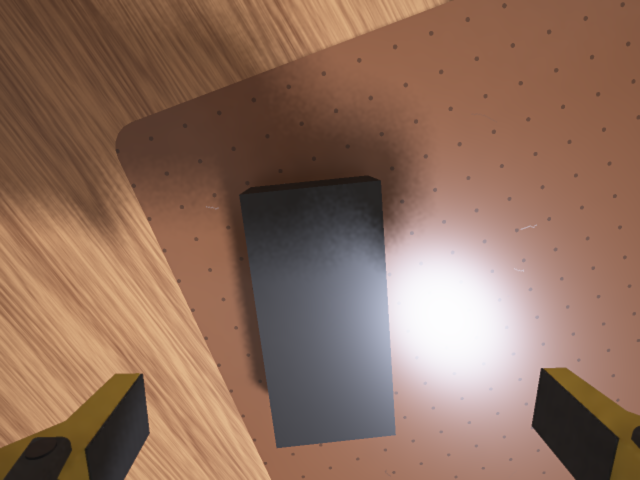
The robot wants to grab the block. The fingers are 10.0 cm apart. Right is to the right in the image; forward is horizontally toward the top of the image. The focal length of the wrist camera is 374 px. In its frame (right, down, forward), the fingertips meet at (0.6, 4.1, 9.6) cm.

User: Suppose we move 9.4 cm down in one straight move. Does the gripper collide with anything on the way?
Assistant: Yes.
